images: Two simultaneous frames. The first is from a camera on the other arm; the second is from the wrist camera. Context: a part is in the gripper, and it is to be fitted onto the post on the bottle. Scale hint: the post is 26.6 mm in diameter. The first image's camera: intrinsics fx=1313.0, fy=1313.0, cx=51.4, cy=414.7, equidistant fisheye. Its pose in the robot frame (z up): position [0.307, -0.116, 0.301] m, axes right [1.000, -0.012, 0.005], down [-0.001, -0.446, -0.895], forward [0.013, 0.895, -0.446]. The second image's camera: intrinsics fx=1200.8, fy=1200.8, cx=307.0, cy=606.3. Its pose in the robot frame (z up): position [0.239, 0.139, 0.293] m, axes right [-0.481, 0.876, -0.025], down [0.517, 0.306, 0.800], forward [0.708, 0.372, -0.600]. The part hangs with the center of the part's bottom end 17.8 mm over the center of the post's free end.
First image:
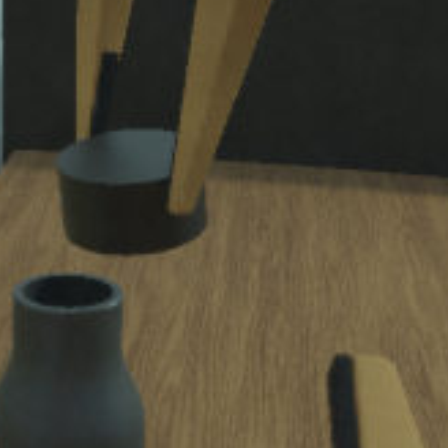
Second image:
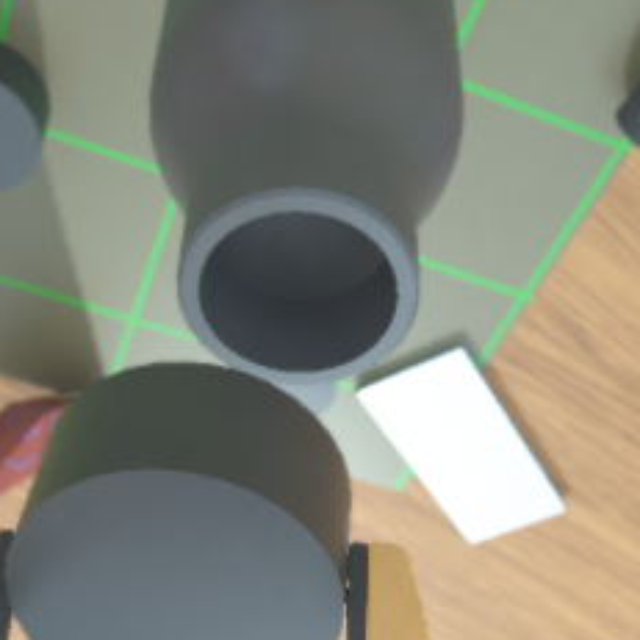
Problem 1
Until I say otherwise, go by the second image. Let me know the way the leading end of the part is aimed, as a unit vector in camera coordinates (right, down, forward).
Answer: [0.06, -0.70, 0.71]

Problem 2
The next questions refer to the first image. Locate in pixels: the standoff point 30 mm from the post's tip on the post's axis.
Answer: (68, 169)

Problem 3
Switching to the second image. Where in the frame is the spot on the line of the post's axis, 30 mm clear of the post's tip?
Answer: (288, 503)

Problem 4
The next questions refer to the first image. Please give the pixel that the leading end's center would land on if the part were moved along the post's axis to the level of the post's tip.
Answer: (133, 296)

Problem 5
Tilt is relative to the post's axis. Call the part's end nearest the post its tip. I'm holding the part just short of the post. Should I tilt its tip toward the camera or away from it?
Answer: Toward the camera.

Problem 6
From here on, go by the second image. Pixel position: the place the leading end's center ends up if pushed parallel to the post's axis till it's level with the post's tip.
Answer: (209, 378)

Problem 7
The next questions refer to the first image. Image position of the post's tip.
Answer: (67, 291)

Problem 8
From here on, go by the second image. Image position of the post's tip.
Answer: (298, 297)

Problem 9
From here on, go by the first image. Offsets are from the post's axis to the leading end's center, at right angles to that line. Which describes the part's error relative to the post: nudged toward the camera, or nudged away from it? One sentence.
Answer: It's nudged toward the camera.

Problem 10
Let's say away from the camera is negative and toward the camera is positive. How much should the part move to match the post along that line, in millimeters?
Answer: -2.5 mm

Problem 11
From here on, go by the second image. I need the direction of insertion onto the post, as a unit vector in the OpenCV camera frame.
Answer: [0.02, -0.80, 0.60]

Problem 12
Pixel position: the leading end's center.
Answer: (197, 490)

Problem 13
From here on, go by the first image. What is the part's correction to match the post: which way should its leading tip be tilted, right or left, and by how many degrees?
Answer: Left, 6 degrees

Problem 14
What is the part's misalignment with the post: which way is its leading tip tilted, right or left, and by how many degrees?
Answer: Right, 6 degrees

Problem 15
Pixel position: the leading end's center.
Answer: (135, 225)

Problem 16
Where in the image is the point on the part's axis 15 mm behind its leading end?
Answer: (130, 165)

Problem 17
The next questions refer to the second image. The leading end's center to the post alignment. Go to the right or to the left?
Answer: right

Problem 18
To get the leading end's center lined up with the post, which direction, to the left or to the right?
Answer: right

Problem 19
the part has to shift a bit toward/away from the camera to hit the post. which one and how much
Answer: toward, 12.9 mm
